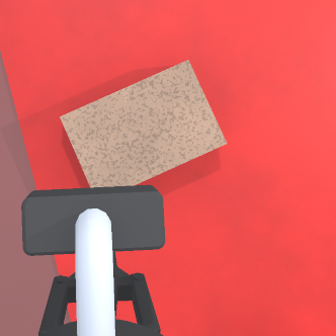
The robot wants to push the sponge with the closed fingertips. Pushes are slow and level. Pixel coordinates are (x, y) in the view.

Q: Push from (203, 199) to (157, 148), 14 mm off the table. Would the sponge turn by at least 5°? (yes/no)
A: no
